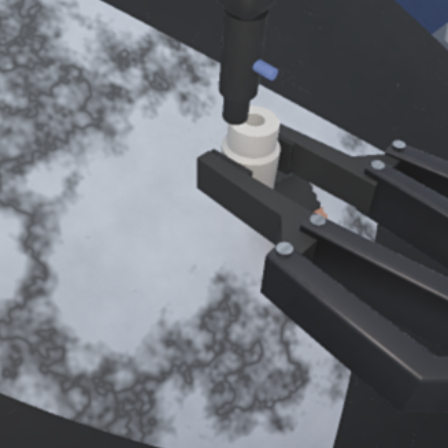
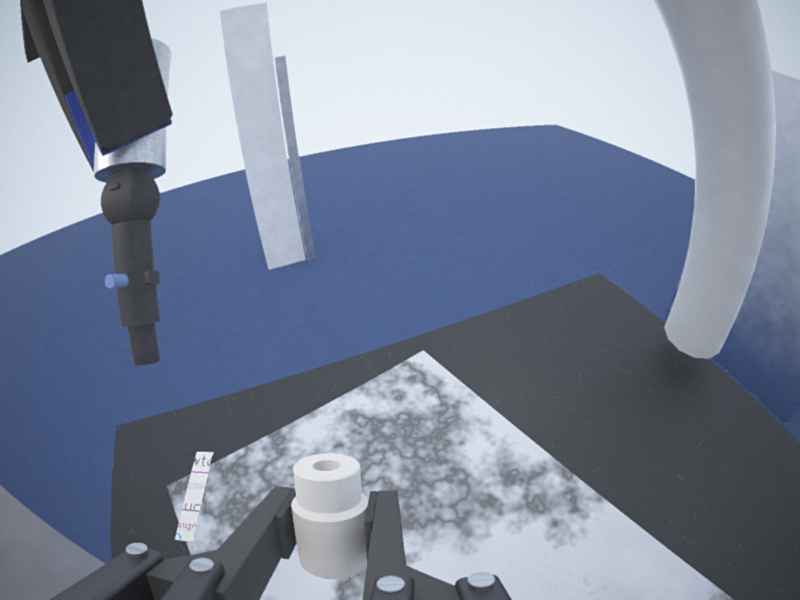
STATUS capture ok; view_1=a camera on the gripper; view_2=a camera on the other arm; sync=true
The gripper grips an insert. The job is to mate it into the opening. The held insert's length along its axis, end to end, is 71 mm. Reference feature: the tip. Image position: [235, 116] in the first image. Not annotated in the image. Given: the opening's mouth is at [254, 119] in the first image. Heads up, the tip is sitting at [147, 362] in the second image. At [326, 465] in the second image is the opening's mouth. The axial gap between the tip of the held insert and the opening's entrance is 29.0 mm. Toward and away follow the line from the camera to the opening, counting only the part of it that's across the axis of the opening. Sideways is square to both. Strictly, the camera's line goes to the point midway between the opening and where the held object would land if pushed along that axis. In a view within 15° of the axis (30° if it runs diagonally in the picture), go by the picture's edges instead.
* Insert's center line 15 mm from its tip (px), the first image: [240, 66]
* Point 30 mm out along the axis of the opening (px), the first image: [263, 38]

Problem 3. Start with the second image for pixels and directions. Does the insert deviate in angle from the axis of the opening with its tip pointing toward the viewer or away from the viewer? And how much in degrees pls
2° away

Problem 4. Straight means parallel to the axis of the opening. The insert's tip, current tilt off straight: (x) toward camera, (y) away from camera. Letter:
y

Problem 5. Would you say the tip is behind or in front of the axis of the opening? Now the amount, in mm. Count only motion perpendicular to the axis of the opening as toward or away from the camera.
4.1 mm in front

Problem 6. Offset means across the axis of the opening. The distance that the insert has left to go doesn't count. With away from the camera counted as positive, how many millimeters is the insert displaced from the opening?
-4.1 mm

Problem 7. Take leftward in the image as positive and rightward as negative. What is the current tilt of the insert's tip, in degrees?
-6°
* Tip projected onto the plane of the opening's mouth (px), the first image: [225, 203]
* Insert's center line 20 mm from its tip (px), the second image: [134, 269]
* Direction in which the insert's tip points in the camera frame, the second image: [0.10, 0.99, 0.09]
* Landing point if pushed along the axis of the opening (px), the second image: [165, 485]
